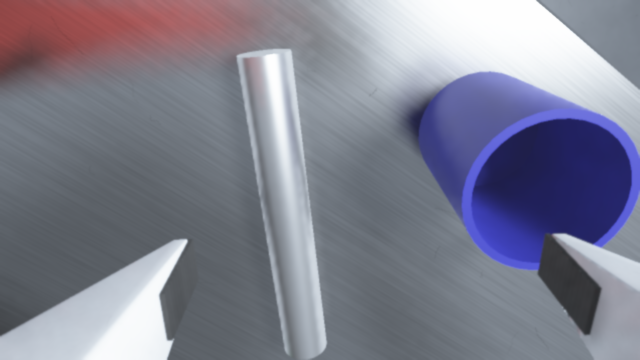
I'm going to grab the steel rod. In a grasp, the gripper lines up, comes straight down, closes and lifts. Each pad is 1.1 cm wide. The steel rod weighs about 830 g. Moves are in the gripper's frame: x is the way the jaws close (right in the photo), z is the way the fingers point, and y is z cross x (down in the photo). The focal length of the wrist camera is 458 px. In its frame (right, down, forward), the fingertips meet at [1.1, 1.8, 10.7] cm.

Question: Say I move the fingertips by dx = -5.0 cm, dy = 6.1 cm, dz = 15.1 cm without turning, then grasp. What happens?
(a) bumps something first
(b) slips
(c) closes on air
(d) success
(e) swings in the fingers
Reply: d

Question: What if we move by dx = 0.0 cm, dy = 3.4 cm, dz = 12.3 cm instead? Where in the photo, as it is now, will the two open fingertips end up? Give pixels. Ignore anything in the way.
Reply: [264, 186] and [422, 183]

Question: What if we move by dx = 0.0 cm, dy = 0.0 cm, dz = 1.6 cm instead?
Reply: [211, 226] and [512, 221]

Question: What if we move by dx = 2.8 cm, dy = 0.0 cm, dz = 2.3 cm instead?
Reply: [316, 214] and [605, 209]

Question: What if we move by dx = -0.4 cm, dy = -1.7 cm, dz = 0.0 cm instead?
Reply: [169, 191] and [535, 185]
